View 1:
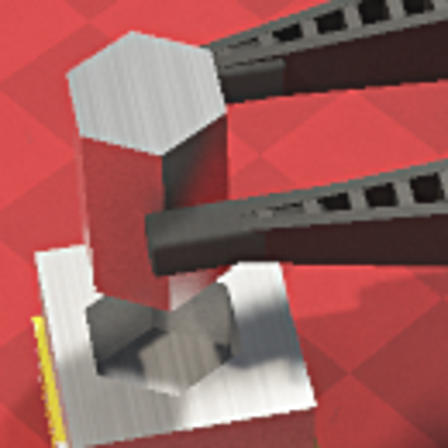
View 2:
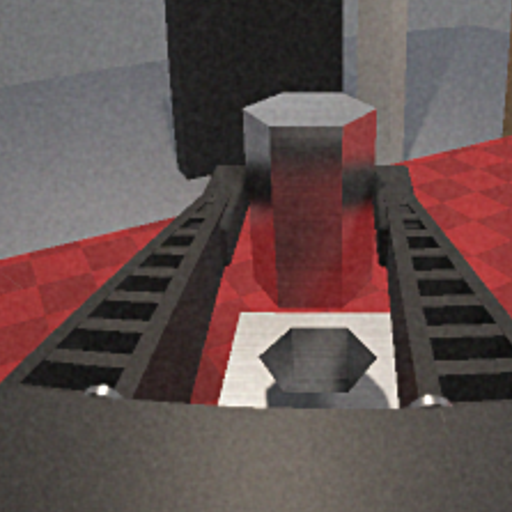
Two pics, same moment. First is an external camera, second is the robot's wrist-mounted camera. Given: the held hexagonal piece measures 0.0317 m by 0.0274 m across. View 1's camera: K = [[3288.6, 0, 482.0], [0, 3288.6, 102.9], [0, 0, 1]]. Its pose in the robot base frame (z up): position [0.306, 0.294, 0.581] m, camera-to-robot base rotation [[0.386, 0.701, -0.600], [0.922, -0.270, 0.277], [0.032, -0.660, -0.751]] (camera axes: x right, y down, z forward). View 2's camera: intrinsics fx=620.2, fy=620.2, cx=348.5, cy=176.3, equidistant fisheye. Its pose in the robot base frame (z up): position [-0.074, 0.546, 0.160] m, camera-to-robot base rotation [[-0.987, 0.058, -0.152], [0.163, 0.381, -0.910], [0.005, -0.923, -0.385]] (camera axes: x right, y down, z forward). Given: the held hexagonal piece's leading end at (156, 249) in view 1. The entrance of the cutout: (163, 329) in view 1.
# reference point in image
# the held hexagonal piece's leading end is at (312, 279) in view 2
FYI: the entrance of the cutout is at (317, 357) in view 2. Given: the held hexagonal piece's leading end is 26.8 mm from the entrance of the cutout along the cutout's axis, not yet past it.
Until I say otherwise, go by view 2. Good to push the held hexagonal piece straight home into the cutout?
Yes. It's lined up and straight, so slide it straight in.
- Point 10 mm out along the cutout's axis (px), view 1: (161, 299)
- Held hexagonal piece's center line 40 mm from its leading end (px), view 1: (147, 116)
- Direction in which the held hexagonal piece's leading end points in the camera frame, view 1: [-0.03, 0.66, 0.75]
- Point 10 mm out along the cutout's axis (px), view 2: (316, 330)
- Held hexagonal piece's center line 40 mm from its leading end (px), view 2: (309, 136)
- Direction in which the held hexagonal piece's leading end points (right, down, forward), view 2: [-0.01, 0.92, 0.38]
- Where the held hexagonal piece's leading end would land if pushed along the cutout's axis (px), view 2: (315, 357)
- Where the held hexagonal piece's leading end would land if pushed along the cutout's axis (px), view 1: (162, 332)
